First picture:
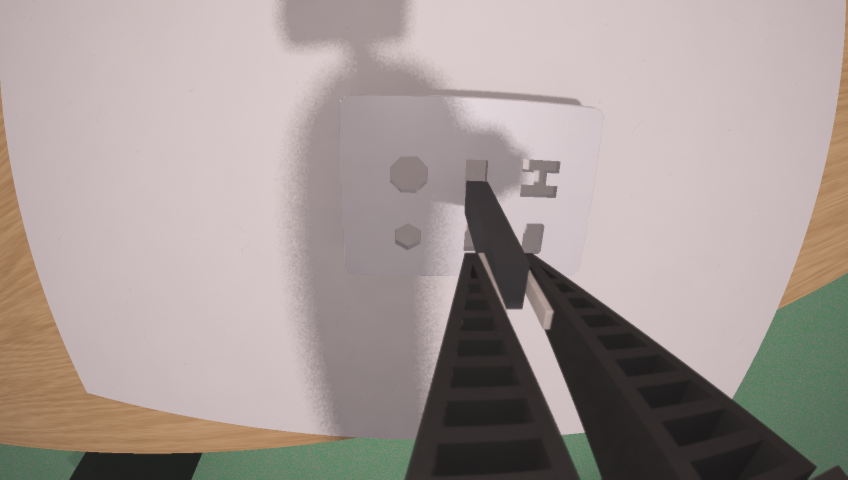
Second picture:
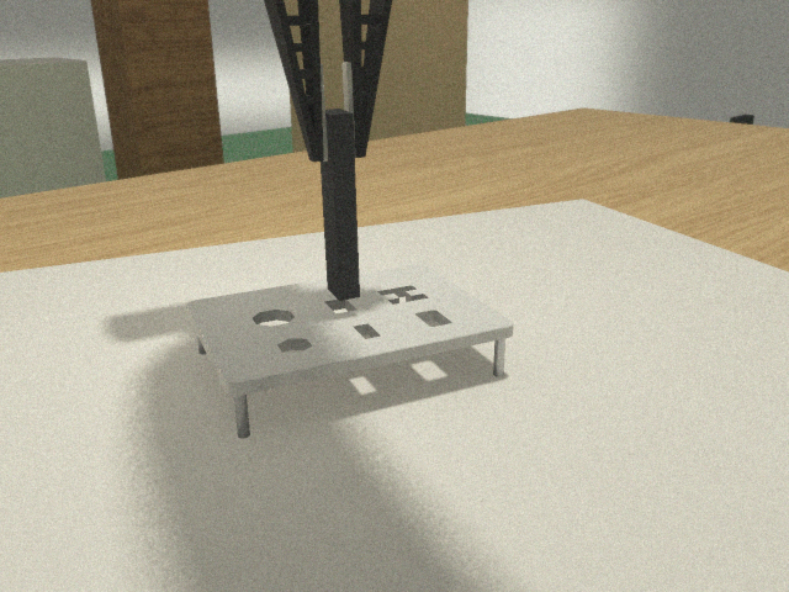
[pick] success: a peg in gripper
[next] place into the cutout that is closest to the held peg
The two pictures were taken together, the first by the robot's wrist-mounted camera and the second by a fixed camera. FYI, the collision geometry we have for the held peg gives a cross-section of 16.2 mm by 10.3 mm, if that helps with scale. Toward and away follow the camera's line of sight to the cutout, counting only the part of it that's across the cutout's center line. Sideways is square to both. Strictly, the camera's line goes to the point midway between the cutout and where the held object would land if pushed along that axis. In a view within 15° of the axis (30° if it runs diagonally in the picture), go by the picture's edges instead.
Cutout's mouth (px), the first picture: (476, 176)
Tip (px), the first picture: (475, 197)
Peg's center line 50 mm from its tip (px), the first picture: (492, 240)
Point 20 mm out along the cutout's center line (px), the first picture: (482, 188)
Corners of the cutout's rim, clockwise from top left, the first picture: (466, 159), (488, 160), (485, 192), (464, 192)
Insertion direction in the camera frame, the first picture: [-0.03, -0.41, 0.91]
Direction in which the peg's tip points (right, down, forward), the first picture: [-0.01, -0.42, 0.91]
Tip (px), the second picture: (343, 293)
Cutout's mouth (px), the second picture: (340, 305)
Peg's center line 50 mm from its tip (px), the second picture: (338, 188)
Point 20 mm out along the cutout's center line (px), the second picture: (338, 266)
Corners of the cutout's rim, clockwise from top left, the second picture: (323, 301), (344, 297), (357, 309), (335, 313)
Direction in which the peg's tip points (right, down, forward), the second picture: [0.02, 0.92, 0.38]
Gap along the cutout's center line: 0.94 cm
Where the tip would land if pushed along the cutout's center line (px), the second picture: (344, 311)
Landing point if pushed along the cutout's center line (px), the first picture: (473, 191)

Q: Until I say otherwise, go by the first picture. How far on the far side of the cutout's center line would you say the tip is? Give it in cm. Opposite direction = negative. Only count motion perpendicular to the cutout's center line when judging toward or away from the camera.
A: 0.63

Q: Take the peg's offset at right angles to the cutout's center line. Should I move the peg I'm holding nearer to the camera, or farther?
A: I should move it nearer.

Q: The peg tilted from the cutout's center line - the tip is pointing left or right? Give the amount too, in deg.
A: Right, 1 deg

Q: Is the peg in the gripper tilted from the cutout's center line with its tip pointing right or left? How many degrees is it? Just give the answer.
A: Right, 1 deg
